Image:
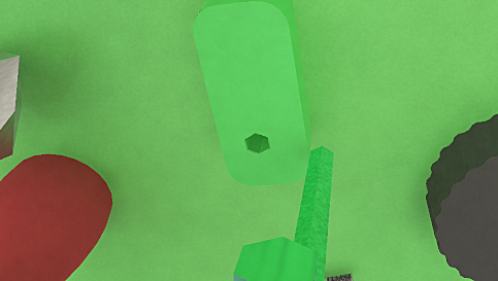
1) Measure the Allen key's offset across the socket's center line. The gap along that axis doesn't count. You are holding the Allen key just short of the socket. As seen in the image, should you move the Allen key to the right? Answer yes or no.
No
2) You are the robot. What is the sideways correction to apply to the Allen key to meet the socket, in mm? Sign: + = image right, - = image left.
-16.0 mm
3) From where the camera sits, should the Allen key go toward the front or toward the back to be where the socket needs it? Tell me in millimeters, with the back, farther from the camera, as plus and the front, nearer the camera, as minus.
+4.6 mm
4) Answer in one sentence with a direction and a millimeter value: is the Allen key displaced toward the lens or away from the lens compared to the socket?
It is displaced 4.6 mm toward the lens.
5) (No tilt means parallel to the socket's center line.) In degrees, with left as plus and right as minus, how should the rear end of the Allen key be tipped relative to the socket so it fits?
-4°
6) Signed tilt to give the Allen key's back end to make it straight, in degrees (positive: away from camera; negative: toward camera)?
+16°
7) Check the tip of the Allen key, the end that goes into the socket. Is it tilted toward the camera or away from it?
Away from it
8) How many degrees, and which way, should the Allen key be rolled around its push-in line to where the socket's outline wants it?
8° counterclockwise.
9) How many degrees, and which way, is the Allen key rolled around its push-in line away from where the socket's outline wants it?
8° clockwise.
